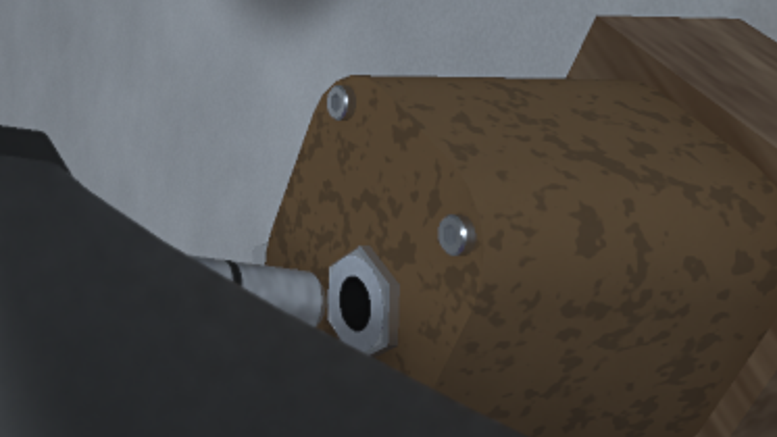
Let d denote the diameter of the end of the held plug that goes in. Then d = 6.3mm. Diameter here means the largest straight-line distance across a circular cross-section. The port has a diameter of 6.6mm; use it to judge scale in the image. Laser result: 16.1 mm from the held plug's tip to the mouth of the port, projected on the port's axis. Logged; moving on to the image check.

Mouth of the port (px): (355, 303)
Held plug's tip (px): (314, 303)
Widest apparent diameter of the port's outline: 57 px
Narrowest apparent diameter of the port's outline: 31 px
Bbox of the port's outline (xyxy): [339, 275, 371, 331]
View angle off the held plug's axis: 63°
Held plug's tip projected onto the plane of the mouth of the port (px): (461, 302)
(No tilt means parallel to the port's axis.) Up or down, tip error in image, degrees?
Down 8°
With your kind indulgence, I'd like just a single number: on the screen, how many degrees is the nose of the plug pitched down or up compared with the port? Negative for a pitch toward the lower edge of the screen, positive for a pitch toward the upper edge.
-8°
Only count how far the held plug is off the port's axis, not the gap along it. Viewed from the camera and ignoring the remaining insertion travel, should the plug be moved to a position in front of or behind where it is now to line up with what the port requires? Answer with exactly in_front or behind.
behind
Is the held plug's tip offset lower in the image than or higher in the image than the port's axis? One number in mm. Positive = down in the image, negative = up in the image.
0.0
